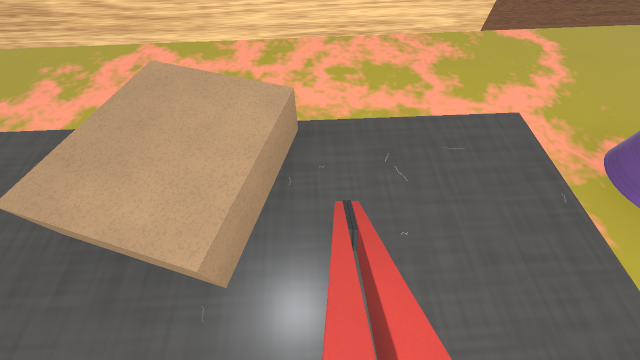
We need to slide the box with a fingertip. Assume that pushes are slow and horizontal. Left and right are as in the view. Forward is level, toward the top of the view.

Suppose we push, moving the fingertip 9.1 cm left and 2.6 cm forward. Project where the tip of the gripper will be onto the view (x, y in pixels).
(191, 168)

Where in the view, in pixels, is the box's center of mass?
(183, 158)

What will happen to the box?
It slides along with almost no turn.
